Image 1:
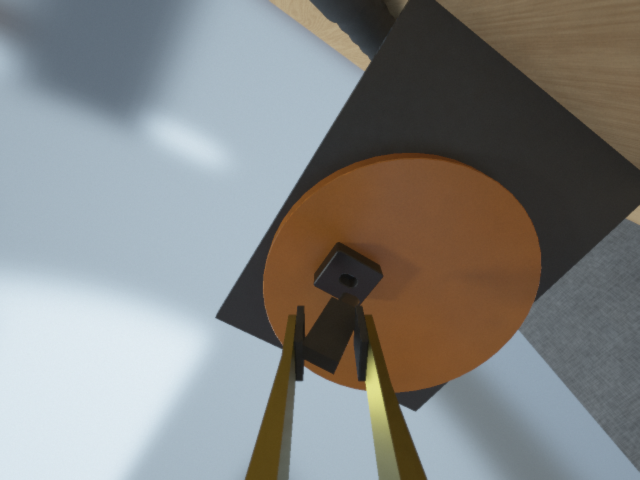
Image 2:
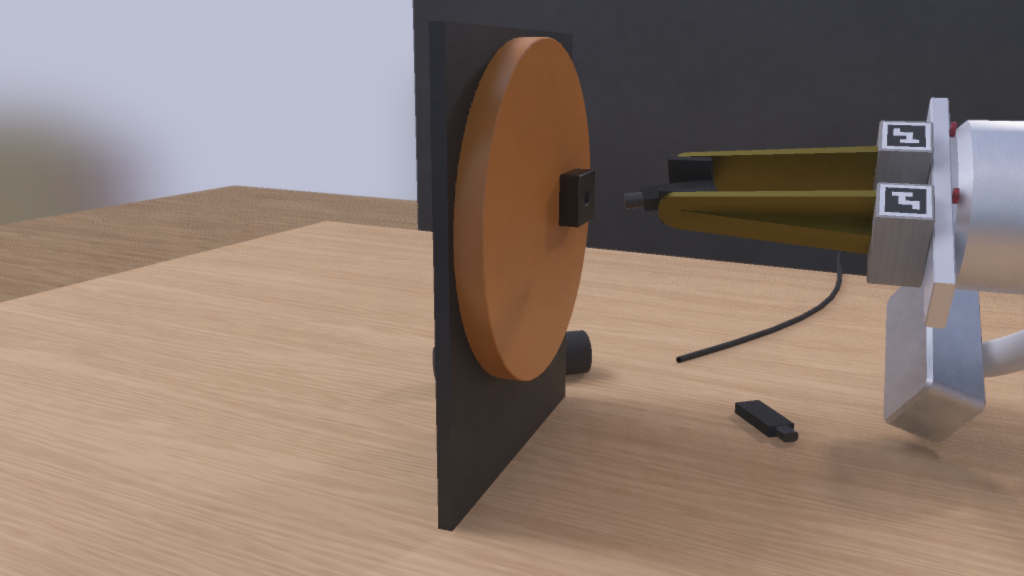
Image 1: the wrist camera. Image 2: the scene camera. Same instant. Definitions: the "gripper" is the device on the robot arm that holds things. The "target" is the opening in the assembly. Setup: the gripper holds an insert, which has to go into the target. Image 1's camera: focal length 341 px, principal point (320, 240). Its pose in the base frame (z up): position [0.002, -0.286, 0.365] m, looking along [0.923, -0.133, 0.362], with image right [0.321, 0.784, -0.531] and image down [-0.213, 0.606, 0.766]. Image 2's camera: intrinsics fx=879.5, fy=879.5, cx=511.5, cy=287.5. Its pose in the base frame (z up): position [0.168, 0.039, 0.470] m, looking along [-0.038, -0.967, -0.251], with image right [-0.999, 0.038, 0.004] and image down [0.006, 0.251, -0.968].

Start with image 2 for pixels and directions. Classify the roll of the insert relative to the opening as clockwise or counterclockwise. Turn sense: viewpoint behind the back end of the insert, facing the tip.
Counterclockwise
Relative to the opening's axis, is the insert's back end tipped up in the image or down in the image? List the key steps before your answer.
Tip at (624, 201)
30 mm back along its center line: (706, 191)
If it were straight, that would be at (707, 206)
The difference has a component of 15.3 px up in the image
At about 2.78 px/mm, that's 15.3 / 2.78 = 5.5 mm
Its back end leans asin(5.5 / 30) = 11° that way, so its tip points down in the image
=> Up
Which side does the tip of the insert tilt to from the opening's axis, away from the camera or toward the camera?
Toward
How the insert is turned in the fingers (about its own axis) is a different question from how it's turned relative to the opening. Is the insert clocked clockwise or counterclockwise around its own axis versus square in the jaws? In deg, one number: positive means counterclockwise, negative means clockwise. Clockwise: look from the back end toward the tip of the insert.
-16
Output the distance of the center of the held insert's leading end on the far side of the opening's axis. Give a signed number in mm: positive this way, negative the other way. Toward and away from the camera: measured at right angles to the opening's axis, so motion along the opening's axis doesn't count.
1.1
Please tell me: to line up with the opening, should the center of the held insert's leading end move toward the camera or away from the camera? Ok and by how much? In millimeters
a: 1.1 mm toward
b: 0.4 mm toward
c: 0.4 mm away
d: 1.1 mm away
a
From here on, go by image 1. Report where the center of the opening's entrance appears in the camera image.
(348, 280)
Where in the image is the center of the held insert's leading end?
(350, 299)
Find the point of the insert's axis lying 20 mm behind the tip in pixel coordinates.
(332, 331)
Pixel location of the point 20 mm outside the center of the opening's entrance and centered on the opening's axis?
(352, 312)
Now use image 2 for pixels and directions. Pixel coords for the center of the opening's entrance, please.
(587, 197)
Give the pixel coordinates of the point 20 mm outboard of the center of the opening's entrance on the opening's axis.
(640, 201)
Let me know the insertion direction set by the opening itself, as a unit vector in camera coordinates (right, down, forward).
[-0.94, -0.09, 0.33]
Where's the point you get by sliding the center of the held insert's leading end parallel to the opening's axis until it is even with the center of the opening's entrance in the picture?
(587, 199)
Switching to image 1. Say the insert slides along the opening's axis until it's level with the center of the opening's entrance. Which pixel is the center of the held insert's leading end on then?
(347, 278)
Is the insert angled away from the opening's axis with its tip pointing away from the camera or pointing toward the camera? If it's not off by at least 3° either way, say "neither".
Away
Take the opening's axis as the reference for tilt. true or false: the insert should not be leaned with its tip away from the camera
true
